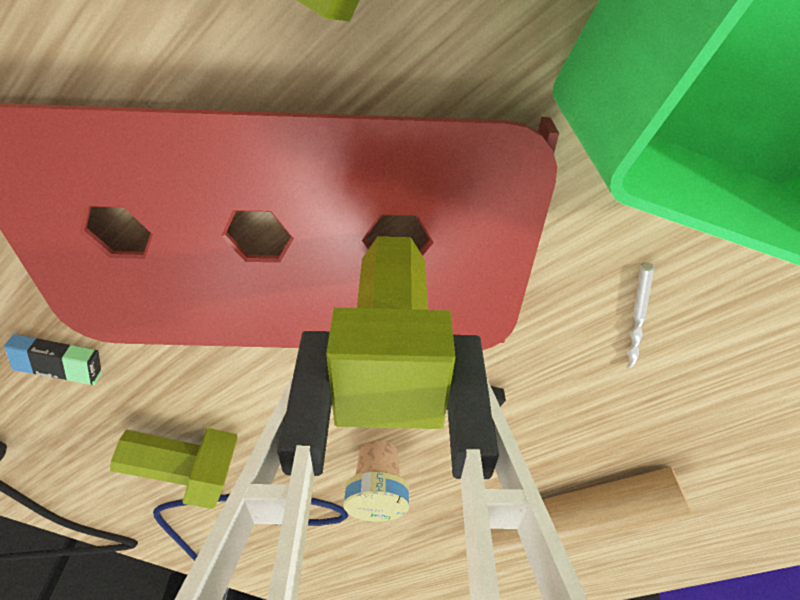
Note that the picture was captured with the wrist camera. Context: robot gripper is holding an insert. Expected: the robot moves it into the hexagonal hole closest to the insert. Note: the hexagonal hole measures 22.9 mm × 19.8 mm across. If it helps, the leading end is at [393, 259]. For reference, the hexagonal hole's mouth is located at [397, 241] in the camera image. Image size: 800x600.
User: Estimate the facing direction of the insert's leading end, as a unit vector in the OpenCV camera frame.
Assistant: [0.01, -0.68, 0.73]
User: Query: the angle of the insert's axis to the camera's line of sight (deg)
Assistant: 38°
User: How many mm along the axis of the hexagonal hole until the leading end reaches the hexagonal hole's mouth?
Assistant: 3.4 mm
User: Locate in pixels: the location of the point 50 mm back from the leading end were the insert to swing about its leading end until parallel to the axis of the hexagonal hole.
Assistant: [390, 372]
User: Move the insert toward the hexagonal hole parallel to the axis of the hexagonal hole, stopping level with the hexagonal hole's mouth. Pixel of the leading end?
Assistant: [393, 253]
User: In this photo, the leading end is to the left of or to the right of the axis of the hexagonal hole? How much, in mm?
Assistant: left, 1.3 mm
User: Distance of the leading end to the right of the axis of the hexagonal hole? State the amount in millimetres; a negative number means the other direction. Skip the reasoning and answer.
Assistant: -1.3
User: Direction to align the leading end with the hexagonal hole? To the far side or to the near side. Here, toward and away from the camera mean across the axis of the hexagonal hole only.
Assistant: near side
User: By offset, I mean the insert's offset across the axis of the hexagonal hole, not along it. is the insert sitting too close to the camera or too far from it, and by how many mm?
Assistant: too far from the camera, 5.3 mm
